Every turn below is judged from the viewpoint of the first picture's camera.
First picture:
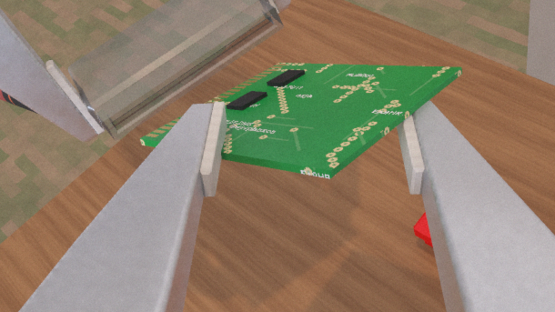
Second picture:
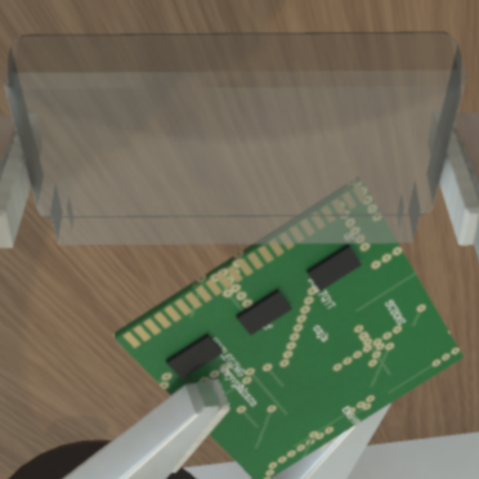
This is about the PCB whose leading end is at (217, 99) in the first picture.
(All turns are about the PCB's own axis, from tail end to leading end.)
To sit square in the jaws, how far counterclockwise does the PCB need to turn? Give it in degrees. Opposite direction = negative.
-17
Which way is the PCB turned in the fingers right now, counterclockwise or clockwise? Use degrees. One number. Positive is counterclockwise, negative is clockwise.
17
